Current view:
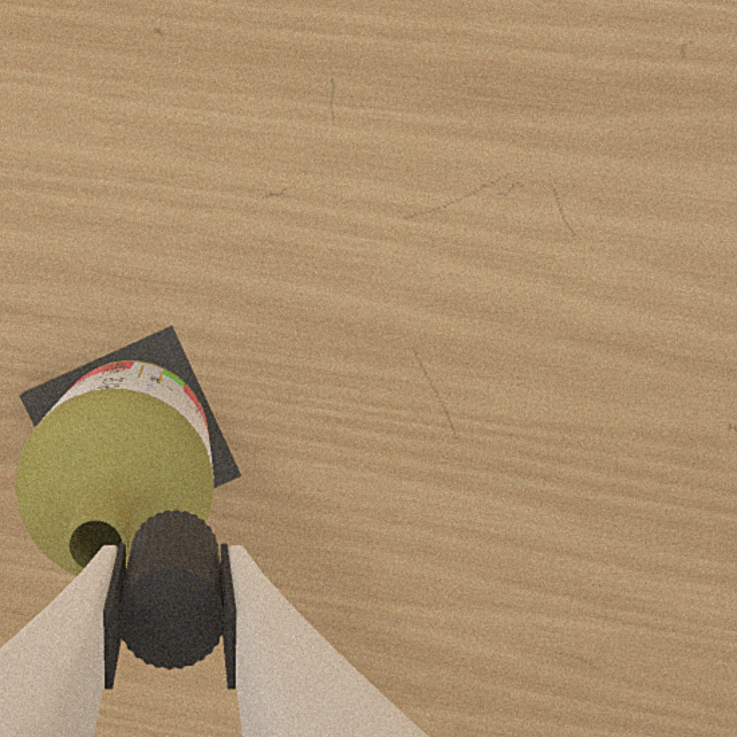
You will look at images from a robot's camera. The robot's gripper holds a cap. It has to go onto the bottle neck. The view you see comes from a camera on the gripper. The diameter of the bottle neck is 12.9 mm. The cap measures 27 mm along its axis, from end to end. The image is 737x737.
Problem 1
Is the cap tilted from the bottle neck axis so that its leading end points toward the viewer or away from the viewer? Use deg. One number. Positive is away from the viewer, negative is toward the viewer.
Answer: 0
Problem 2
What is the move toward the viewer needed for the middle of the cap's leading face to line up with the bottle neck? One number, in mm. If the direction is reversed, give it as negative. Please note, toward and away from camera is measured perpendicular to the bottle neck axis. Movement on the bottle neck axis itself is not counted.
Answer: -3.2
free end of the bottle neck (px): x=96, y=546
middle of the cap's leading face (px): x=174, y=551
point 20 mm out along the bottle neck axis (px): x=81, y=590
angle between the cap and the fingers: 0°
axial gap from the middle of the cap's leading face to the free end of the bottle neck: 3.7 mm
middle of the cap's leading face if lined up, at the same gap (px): x=93, y=553
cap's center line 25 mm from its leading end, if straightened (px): x=171, y=612
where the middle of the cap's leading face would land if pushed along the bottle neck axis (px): x=175, y=544
